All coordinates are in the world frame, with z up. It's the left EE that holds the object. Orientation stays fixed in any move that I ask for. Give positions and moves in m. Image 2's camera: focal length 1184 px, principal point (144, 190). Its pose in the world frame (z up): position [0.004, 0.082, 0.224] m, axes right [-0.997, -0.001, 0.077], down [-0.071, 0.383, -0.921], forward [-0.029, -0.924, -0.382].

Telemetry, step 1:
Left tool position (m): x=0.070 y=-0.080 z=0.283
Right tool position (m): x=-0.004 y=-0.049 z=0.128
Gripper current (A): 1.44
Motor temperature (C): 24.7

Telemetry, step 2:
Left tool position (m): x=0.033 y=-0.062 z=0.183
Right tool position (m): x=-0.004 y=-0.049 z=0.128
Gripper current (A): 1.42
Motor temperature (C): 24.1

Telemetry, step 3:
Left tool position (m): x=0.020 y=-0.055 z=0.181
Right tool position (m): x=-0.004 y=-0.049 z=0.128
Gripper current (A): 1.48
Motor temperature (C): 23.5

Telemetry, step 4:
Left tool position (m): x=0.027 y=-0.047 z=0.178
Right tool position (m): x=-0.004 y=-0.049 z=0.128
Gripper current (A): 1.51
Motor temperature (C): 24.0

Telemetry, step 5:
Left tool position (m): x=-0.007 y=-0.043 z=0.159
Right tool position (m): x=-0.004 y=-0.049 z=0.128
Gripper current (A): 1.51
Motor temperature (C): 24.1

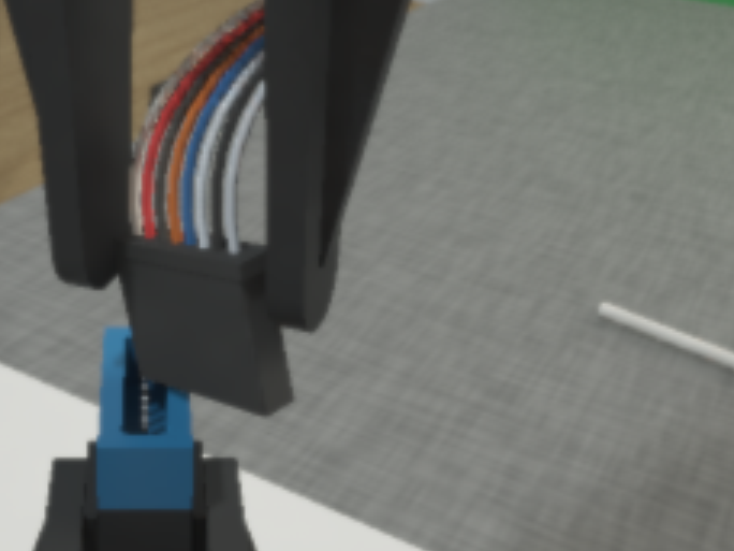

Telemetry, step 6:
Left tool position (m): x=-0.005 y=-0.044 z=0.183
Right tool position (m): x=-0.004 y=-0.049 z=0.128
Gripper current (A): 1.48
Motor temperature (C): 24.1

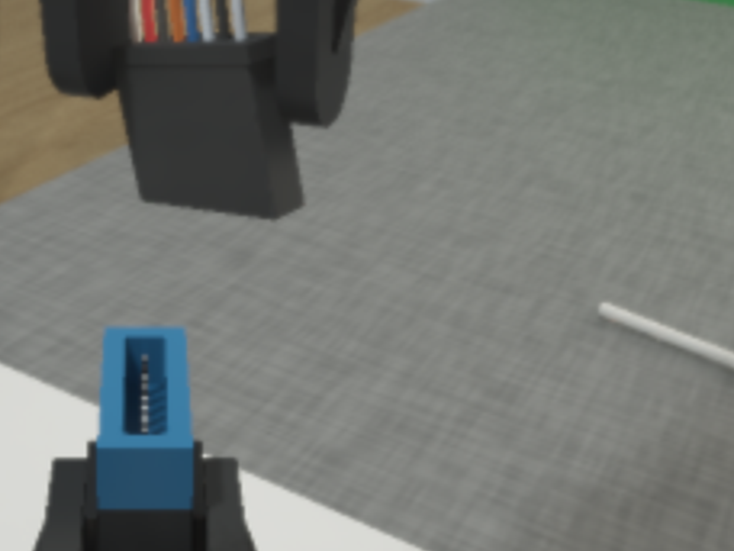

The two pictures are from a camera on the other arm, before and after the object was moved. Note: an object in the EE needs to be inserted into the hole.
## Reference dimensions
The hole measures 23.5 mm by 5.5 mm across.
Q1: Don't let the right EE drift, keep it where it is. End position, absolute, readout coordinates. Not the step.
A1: x=-0.004 y=-0.049 z=0.128

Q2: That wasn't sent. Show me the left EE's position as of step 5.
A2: x=-0.007 y=-0.043 z=0.159

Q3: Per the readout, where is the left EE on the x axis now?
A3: -0.005 m
